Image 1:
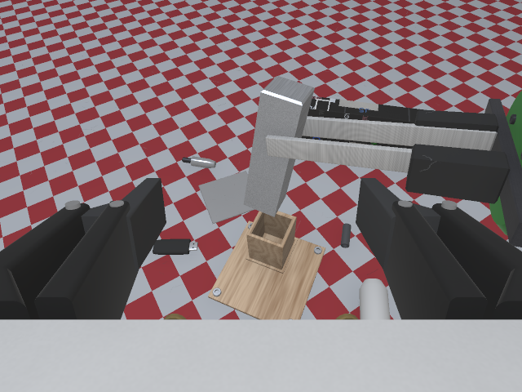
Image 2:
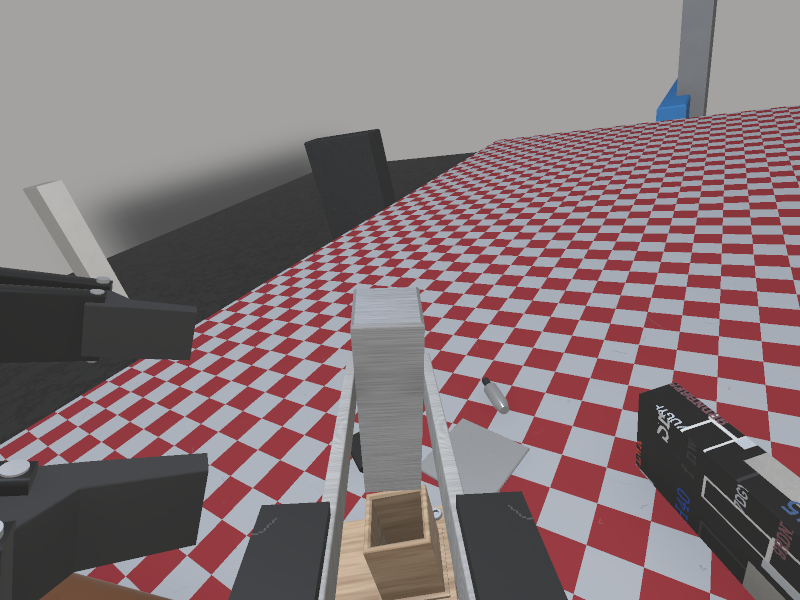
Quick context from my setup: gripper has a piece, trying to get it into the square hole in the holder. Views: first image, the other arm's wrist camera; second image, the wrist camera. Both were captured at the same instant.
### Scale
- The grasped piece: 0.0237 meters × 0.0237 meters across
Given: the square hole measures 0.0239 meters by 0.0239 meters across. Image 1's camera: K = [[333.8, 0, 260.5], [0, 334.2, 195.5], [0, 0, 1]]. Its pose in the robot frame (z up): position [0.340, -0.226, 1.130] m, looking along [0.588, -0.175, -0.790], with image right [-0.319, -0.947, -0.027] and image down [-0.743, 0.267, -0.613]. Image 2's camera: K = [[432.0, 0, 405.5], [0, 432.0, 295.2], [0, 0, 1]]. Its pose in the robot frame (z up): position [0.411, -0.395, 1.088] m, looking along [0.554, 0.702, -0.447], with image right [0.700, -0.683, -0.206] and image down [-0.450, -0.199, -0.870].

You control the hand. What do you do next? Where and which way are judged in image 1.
Swing the piece's tail end 9.6° left and 8.3° toward the camera, pivoting on its tip. Shift the piece 5.1 mm right and 5.9 mm toward the camera. Then slide it straight in.
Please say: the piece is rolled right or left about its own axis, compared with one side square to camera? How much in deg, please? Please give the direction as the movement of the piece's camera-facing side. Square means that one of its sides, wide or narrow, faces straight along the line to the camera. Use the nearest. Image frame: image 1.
left, 13.7°
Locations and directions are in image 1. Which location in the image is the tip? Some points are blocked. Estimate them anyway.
(264, 201)
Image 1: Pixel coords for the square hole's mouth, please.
(272, 225)
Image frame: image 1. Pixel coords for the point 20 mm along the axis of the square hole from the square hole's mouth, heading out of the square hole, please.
(271, 210)
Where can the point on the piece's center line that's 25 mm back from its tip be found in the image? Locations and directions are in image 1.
(270, 175)
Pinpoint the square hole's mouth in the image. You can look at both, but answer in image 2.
(396, 516)
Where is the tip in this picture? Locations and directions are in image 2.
(392, 468)
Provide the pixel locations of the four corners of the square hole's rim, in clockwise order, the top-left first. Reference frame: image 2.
(371, 498), (420, 489), (423, 536), (369, 545)
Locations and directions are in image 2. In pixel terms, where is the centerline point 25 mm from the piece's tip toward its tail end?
(391, 430)
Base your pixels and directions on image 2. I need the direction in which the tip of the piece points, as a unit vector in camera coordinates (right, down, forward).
[0.00, 0.84, 0.53]
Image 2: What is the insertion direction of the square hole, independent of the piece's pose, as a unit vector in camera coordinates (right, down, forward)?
[0.21, 0.87, 0.45]
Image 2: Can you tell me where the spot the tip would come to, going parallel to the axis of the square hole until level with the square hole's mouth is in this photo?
(402, 501)
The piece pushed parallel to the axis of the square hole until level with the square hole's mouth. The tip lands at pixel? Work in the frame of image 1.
(265, 219)
